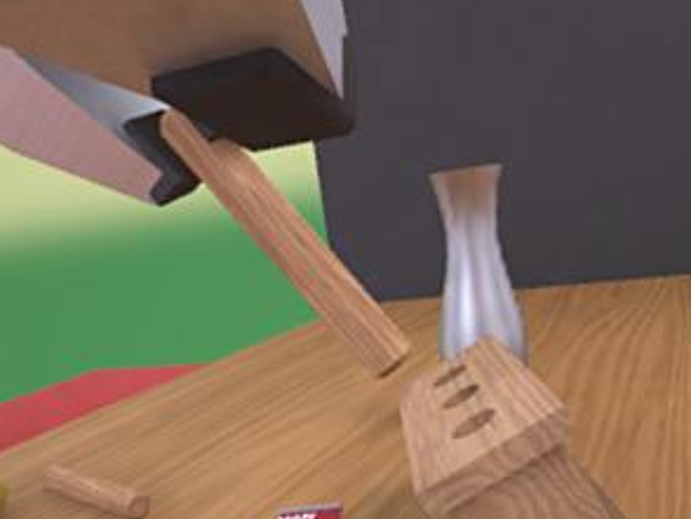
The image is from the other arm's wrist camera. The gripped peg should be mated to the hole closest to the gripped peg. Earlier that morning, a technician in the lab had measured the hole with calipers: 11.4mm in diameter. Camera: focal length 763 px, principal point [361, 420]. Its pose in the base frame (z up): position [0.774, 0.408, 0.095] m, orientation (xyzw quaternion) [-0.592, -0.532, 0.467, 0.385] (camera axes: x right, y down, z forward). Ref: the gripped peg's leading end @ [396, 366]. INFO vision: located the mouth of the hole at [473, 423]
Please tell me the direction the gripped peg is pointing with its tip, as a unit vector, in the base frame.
[0.06, 0.54, -0.84]
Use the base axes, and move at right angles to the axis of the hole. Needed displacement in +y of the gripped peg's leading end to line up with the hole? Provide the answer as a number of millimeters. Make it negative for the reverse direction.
+7
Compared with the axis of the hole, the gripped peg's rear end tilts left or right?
left
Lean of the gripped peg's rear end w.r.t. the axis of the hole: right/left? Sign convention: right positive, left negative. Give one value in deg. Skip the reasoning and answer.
-8
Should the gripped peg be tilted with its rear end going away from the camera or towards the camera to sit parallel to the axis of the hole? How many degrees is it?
towards, 4°
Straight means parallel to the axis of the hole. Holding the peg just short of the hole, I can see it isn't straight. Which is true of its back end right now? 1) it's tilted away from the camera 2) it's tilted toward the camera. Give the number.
1
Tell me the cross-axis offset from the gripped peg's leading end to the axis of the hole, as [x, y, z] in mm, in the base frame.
[-1.3, 6.6, 3.1]
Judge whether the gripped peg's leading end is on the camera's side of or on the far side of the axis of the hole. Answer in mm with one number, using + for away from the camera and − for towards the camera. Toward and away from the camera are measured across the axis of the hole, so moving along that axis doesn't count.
-1
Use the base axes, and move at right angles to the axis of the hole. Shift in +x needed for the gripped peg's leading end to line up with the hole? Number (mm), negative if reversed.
-1
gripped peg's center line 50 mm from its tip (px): [242, 188]
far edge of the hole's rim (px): [468, 417]
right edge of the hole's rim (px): [494, 409]
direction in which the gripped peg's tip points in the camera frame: [0.66, 0.74, 0.14]
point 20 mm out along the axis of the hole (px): [426, 350]
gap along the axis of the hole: 21 mm
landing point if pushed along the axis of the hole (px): [446, 442]
